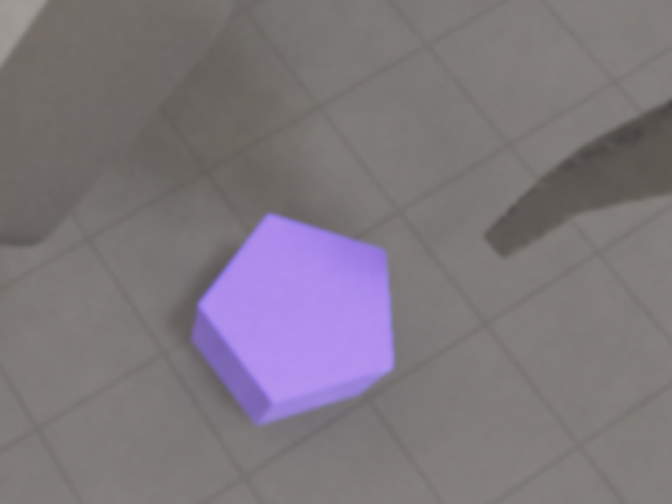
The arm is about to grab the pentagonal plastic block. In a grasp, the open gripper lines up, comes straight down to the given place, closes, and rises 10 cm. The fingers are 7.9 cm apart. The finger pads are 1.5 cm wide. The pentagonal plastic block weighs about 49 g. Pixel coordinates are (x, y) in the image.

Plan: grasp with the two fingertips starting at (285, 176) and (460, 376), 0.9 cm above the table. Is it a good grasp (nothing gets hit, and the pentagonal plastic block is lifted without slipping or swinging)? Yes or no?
No
